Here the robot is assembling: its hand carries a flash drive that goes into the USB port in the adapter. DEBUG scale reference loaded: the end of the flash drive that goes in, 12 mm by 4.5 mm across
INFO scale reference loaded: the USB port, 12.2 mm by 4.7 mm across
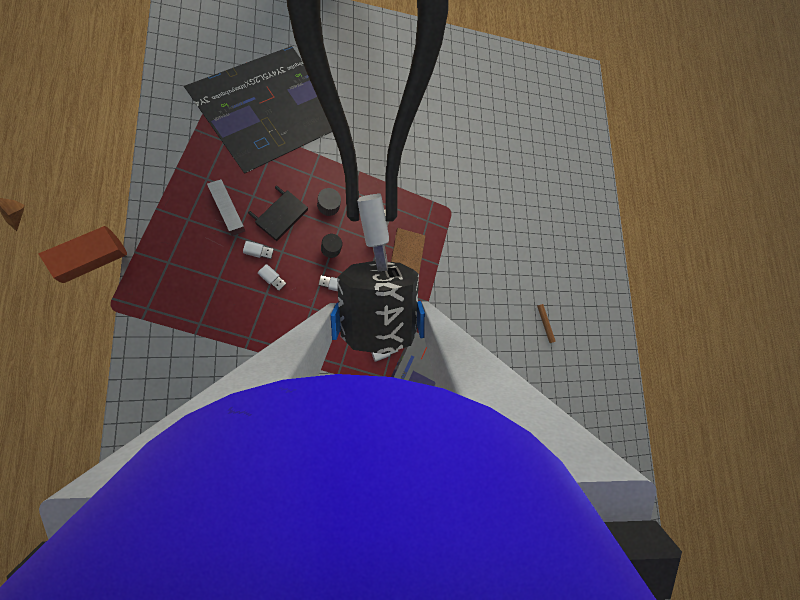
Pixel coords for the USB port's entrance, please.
[392, 272]
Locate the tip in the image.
[382, 267]
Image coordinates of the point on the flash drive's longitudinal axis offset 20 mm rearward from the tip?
[374, 223]
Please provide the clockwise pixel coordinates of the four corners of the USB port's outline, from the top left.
[385, 268], [395, 267], [400, 276], [389, 277]
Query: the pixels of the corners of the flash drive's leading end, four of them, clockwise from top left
[378, 263], [387, 262], [387, 270], [377, 272]
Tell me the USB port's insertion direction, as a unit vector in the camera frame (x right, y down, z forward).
[-0.01, 0.92, 0.39]
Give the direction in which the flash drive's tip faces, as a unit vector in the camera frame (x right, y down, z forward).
[0.16, 0.90, 0.41]
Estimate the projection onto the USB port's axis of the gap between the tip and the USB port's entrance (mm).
1
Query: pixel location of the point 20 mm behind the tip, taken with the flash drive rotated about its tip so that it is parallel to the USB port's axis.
[382, 223]
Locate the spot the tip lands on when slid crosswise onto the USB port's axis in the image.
[392, 269]
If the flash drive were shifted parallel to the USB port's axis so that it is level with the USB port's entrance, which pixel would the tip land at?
[382, 270]
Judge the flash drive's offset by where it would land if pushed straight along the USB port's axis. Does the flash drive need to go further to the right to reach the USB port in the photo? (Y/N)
Y
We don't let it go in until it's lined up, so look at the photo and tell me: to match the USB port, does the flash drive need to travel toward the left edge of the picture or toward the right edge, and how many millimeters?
Toward the right edge, 4 mm
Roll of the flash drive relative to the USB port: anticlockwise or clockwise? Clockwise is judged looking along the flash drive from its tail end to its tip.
clockwise
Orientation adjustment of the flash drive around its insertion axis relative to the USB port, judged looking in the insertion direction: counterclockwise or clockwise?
counterclockwise
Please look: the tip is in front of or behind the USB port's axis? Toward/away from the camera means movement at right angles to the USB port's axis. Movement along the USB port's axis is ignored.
behind
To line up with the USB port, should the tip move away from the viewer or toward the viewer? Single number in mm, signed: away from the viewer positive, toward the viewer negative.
-3
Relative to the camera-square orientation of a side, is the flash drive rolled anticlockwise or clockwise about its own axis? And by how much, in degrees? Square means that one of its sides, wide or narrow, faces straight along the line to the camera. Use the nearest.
5° clockwise
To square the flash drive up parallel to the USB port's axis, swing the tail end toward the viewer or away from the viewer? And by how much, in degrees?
1° away
